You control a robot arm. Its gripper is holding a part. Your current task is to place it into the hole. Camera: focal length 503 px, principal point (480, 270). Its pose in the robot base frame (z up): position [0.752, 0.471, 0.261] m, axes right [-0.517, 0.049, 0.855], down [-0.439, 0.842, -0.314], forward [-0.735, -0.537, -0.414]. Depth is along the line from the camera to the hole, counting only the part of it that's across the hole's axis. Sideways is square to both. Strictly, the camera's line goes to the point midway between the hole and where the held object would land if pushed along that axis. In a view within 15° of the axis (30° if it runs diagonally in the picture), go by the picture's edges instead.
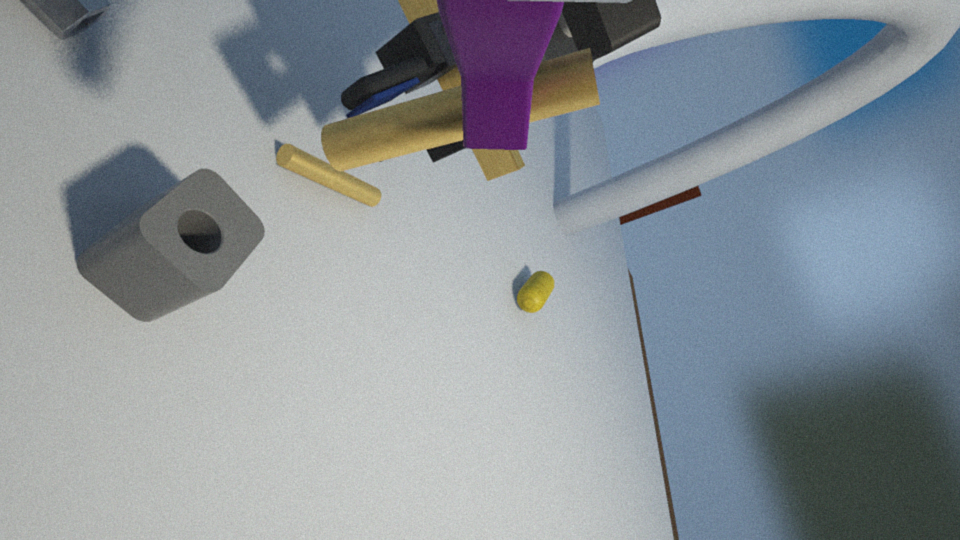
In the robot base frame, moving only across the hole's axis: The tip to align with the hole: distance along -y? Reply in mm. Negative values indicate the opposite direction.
3
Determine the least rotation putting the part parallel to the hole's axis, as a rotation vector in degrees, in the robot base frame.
[3, 12, 0]
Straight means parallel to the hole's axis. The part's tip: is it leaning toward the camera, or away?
toward
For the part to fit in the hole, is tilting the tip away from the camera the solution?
Yes
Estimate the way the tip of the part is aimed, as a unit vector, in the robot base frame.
[0.21, -0.05, -0.98]
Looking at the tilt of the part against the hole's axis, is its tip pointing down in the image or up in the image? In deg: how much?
Up, 12°
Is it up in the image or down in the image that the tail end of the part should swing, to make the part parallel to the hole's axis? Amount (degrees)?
Up, 12°
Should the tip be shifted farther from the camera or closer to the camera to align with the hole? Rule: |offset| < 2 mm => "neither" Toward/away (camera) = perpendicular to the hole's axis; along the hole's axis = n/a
Farther
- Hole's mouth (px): (201, 231)
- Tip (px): (334, 147)
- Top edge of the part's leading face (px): (325, 124)
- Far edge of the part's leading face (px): (344, 142)
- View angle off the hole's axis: 41°
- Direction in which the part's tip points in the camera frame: [-0.95, 0.17, 0.28]
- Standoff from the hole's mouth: 58 mm
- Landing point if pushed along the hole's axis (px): (184, 232)
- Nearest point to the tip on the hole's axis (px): (349, 149)
